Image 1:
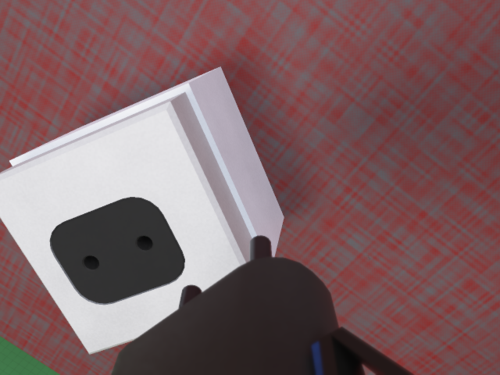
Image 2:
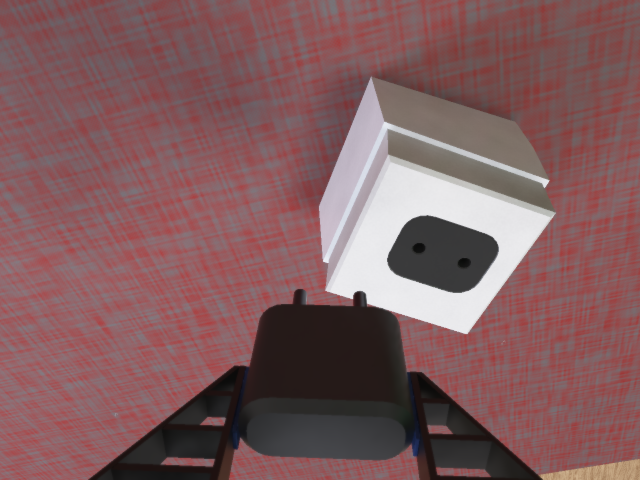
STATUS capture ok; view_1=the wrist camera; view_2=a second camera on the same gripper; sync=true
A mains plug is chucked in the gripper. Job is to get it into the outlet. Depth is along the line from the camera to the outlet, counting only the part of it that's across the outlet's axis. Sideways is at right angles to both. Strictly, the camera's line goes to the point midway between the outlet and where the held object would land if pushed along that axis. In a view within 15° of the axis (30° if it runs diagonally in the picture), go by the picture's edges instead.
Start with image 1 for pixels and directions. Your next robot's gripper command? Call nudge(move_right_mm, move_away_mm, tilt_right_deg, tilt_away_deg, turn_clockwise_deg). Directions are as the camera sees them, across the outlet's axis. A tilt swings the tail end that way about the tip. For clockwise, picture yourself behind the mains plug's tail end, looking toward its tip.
nudge(-25.2, 33.7, -6, -6, 18)

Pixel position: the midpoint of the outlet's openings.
(117, 253)

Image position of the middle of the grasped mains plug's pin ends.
(225, 267)

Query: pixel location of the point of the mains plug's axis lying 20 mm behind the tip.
(218, 343)

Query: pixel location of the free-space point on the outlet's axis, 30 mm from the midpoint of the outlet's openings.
(74, 312)

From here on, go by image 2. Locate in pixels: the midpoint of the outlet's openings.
(442, 256)

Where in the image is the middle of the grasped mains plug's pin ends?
(330, 294)

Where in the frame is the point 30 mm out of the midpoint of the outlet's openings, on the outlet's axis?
(450, 310)

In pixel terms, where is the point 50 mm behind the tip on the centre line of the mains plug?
(326, 410)

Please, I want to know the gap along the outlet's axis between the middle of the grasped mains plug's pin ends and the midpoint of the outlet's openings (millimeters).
37.9 mm

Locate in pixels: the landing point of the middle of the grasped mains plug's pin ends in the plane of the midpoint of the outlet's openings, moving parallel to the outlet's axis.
(337, 227)

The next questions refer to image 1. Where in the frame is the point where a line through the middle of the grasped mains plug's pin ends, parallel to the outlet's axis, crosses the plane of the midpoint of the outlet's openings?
(239, 201)

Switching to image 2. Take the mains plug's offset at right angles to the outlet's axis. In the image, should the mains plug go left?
No

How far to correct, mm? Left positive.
-39.2 mm
